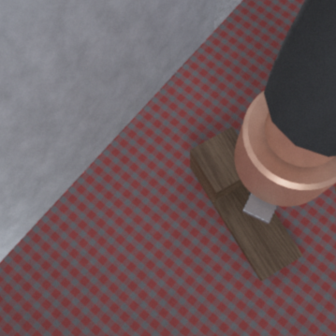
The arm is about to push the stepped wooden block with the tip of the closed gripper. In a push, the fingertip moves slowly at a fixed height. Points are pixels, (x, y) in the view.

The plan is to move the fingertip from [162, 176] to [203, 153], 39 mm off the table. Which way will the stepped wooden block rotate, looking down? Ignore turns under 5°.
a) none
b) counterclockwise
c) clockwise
c
